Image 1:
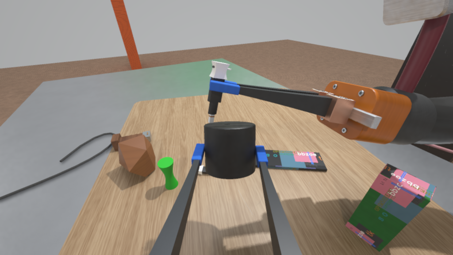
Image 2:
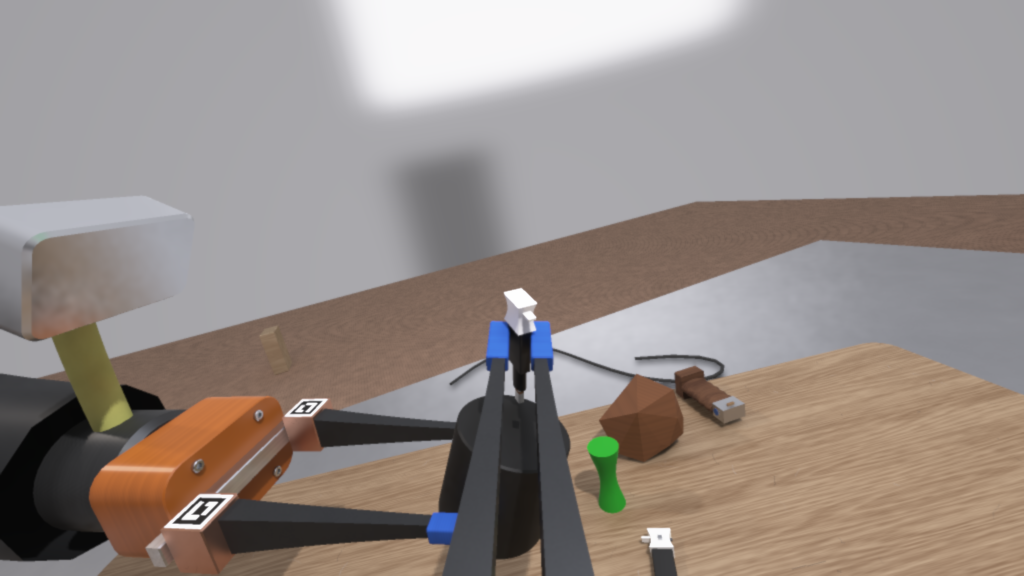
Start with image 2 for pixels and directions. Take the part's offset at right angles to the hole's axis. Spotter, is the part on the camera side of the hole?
No
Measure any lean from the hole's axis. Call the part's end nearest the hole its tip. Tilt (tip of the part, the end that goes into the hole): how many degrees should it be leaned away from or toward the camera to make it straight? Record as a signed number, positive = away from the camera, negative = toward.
-13°
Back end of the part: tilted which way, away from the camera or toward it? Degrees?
Toward the camera, 13°
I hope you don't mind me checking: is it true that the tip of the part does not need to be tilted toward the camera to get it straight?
No
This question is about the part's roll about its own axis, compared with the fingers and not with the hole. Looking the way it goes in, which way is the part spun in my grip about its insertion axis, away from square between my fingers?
Counterclockwise
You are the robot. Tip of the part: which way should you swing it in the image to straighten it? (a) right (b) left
b
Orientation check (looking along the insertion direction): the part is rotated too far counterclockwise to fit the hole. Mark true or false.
True
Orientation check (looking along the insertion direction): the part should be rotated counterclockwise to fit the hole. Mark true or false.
False
